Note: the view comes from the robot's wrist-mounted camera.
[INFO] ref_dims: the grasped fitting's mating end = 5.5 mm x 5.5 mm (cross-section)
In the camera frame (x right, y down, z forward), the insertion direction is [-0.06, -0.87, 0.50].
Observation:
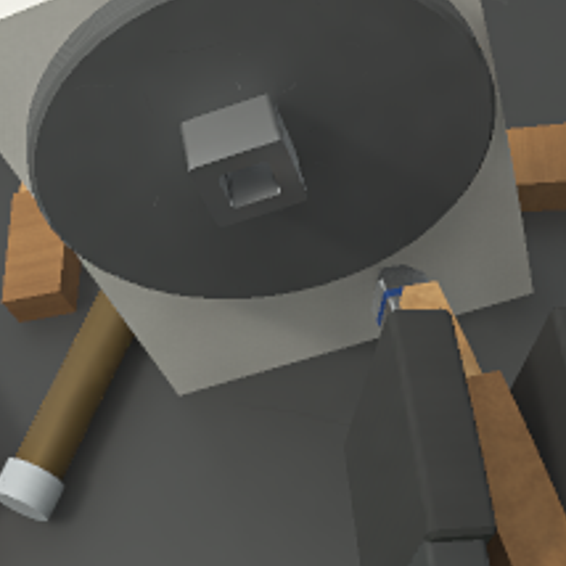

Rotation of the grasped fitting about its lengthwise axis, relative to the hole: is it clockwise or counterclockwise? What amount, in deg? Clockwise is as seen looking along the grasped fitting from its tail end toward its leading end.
Clockwise, 21.5°
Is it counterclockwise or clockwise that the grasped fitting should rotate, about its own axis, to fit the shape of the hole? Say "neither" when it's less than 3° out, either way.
Counterclockwise
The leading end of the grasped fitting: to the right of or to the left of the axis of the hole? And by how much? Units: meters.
Right, 0.013 m
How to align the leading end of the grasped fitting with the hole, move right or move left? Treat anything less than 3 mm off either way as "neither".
Left
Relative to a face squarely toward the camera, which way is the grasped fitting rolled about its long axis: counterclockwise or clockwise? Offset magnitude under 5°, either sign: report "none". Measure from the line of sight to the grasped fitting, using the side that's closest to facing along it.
Clockwise
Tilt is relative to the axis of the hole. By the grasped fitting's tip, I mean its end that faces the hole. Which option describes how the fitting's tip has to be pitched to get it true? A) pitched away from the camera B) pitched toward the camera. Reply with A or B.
B
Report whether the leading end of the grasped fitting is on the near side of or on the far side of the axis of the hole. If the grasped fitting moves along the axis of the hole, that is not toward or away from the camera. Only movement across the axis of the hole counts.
Far side
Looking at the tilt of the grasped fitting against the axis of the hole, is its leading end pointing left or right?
Left
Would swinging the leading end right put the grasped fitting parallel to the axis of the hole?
Yes
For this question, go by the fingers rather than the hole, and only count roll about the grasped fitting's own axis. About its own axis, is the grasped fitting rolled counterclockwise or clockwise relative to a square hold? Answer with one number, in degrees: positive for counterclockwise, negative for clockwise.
0.5
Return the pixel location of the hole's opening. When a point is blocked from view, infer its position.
[249, 185]
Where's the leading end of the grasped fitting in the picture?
[390, 275]
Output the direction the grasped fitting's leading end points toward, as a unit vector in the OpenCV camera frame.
[-0.19, -0.81, 0.55]
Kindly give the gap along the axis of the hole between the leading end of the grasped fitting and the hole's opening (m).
0.010 m
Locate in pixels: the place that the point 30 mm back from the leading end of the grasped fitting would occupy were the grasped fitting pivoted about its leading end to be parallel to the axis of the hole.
[455, 523]
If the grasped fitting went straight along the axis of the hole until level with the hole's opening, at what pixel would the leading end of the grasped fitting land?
[369, 205]
